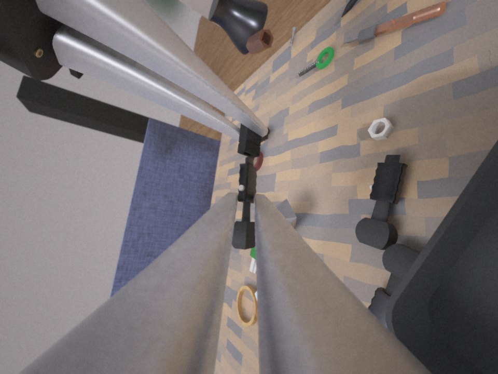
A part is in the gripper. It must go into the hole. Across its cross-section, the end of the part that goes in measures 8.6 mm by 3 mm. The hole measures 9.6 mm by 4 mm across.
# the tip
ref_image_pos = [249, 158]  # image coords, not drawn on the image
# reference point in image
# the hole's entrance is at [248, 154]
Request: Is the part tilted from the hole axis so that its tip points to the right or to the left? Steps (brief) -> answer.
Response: Tip at [249, 158]
50 mm back along its center line: [245, 232]
If it were straight, that would be at [241, 232]
The difference has a component of 4.2 px to the right
At about 1.54 px/mm, that's 4.2 / 1.54 = 2.7 mm
Its rear end leans asin(2.7 / 50) = 3° that way, so its tip points to the left
Answer: Left
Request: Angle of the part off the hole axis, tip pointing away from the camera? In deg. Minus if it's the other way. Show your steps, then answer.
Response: If it were straight, the part would be seen about 72° from end-on
It's seen about 74° from end-on
Its rear end leans 74 - 72 = 2° further from the camera, so its tip points nearer to the camera
Answer: -2
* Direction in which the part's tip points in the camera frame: [0.05, -0.99, 0.15]
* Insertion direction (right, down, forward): [0.10, -0.98, 0.18]
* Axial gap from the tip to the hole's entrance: 3.4 mm
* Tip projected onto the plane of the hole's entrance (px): [249, 153]
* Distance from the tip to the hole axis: 1.9 mm
